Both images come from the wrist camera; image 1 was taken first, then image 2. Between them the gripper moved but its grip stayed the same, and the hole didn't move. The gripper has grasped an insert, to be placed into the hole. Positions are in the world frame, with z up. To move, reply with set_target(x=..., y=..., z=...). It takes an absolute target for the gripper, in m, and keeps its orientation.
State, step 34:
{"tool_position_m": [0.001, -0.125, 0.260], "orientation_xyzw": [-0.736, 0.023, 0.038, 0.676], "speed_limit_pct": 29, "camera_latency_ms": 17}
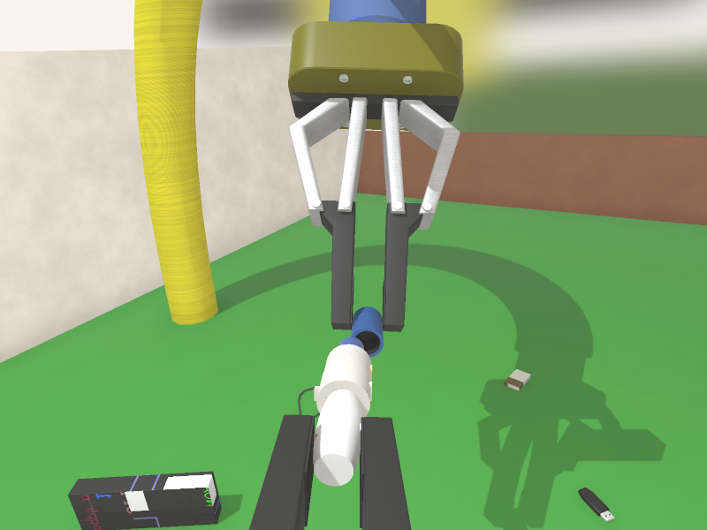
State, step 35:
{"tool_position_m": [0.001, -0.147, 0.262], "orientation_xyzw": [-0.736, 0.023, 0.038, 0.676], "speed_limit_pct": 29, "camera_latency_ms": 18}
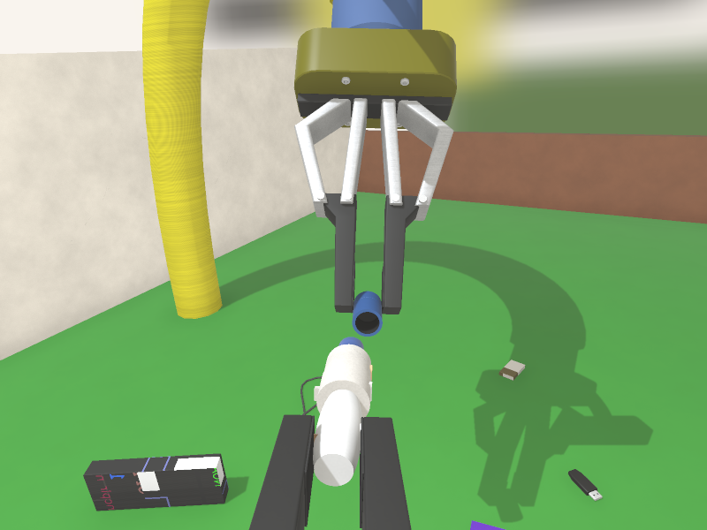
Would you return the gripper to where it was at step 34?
set_target(x=0.001, y=-0.125, z=0.260)
